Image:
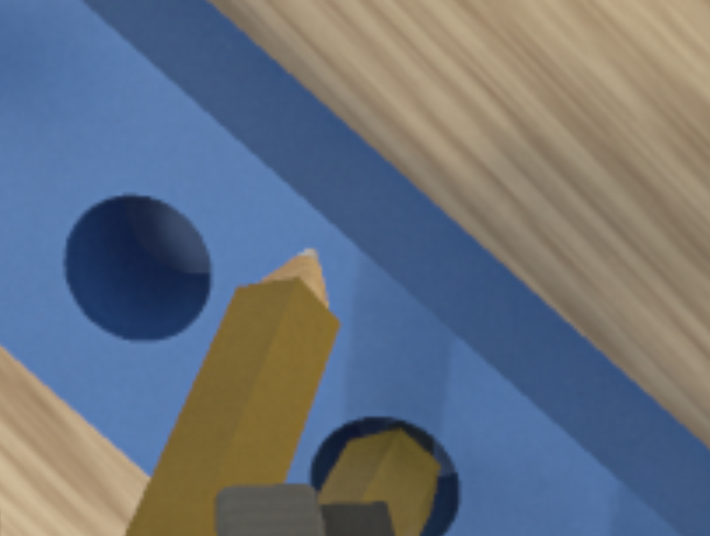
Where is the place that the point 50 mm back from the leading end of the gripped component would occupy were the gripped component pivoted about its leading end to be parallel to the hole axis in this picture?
(158, 465)
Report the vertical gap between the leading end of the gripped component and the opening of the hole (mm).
12.9 mm
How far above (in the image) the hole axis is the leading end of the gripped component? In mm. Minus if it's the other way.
8.0
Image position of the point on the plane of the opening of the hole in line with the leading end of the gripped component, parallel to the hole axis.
(342, 210)
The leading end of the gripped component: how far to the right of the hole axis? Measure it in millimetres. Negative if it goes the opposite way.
20.0
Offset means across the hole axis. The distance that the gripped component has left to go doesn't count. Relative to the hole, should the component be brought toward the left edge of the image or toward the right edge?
It should be brought toward the left edge.
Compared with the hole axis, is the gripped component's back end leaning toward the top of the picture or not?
No
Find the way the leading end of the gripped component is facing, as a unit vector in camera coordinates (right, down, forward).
[0.22, -0.46, 0.86]
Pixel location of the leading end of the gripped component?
(311, 253)
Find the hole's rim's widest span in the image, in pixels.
155 px
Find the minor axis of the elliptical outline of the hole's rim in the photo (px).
139 px
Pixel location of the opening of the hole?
(137, 269)
